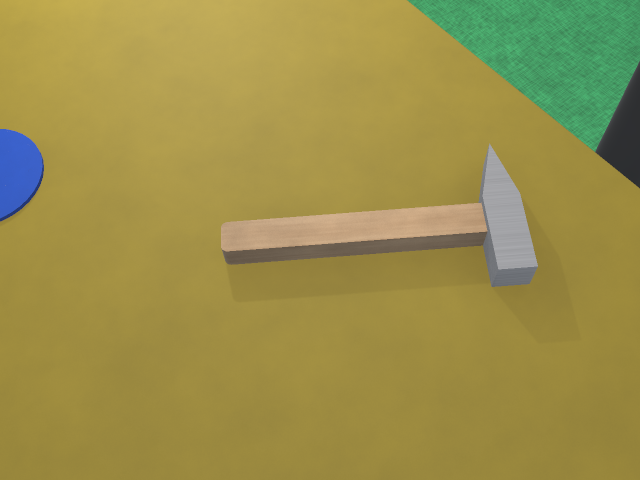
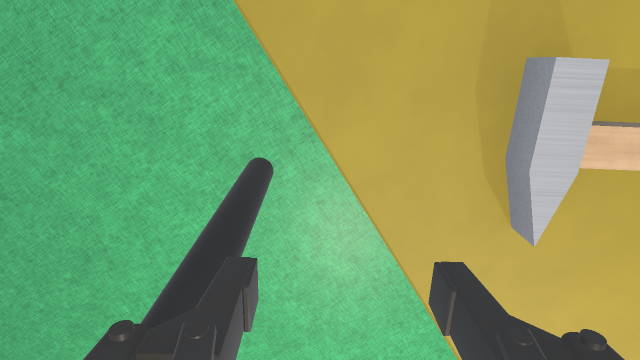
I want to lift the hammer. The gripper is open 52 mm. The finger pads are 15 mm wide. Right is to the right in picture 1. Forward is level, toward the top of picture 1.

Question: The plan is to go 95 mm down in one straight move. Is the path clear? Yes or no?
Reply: Yes
